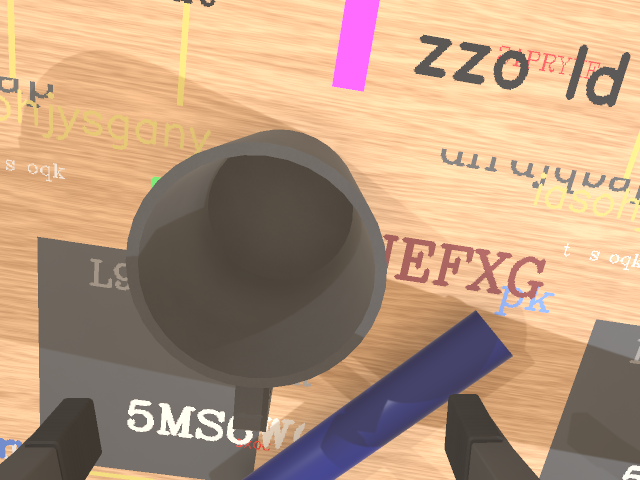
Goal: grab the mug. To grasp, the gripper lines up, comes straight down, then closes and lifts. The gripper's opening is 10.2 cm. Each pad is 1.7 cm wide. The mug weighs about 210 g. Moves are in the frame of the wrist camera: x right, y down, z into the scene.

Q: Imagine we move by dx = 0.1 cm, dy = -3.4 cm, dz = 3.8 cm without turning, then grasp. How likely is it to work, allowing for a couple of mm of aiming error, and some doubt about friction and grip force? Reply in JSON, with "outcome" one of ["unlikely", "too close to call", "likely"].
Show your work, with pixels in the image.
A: Open fingertips: (150, 293) and (420, 291)
Their height above the table: 5.5 cm
Way in: clear.
The fingers overlap it by 3.5 cm from their tips.
Width at the pads: 7.0 cm
Once gripped, the pads press on it about 20° from head-on.
Weight: about 210 g
Center of mass: (272, 244), 1.4 cm horizontally from the middle of where it's gripped
The pads can hold that.
Answer: {"outcome": "likely"}
